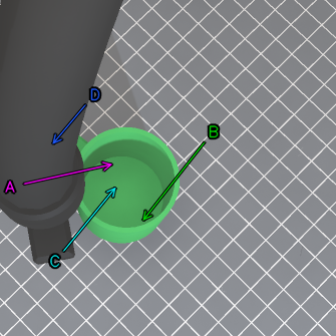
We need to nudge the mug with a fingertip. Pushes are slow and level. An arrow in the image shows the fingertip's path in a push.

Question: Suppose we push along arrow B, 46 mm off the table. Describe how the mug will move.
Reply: It slides, and turns clockwise by about 45° (seen from above).
